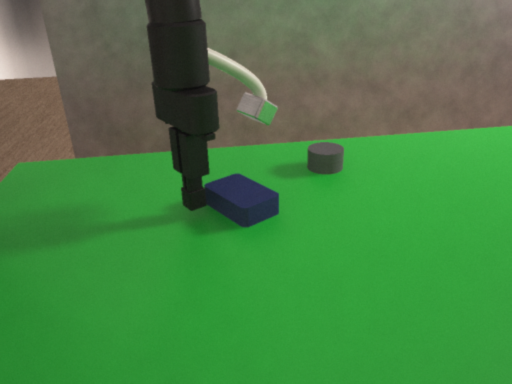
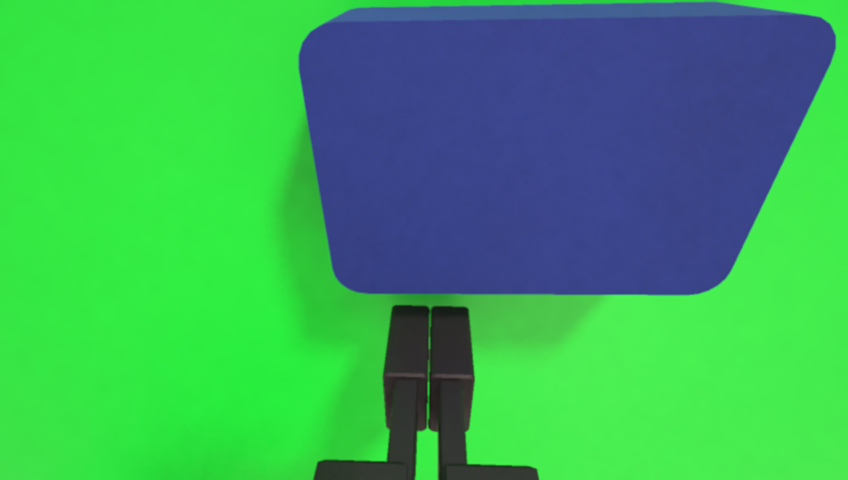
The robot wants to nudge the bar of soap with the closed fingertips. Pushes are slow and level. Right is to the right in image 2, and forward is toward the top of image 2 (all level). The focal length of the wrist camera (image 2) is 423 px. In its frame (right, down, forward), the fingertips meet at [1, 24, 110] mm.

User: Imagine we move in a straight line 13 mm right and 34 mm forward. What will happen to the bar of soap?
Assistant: It slides along with almost no turn.

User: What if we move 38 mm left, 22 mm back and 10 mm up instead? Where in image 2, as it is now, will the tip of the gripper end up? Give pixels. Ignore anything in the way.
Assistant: [287, 415]
